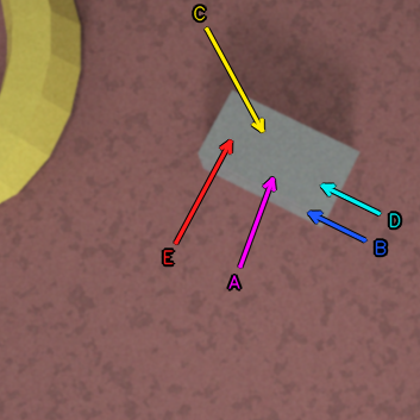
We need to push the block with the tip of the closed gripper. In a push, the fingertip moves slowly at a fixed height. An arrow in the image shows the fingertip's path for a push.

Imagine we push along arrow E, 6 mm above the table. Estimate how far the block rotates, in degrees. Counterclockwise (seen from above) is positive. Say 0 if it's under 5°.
-31
